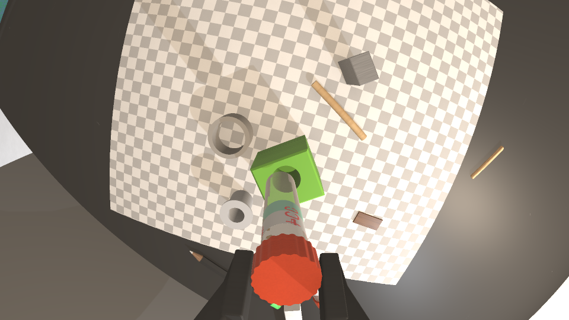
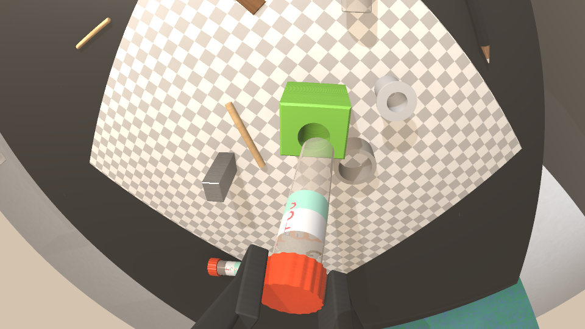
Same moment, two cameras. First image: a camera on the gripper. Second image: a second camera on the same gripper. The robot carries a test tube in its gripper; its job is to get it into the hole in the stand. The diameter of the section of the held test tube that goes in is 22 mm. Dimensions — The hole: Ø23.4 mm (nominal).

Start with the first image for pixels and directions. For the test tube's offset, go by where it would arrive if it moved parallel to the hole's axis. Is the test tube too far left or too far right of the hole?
left
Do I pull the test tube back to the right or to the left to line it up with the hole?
right
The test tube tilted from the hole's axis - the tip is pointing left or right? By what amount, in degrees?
Left, 4°
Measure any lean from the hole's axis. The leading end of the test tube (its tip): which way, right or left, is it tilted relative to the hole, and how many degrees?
Left, 4°
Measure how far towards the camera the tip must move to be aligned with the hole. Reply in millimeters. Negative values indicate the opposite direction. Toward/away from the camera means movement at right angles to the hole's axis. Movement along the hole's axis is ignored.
-1
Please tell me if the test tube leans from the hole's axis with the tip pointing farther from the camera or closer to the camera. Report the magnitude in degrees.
Farther, 3°
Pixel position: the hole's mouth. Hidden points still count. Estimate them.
(286, 179)
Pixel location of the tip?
(280, 185)
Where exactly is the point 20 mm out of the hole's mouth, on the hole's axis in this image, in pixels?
(285, 189)
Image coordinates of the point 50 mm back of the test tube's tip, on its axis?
(282, 215)
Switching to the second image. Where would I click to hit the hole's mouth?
(313, 137)
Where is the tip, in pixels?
(318, 150)
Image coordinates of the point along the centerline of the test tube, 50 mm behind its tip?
(308, 201)
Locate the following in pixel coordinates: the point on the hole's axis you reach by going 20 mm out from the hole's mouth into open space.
(313, 152)
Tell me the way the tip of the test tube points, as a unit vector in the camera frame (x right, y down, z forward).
[0.18, -0.58, 0.80]
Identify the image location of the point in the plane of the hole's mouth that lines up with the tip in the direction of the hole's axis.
(318, 140)
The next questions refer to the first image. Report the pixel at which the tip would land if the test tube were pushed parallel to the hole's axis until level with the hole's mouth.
(281, 178)
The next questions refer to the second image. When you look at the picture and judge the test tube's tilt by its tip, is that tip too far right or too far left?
The tip is too far right.
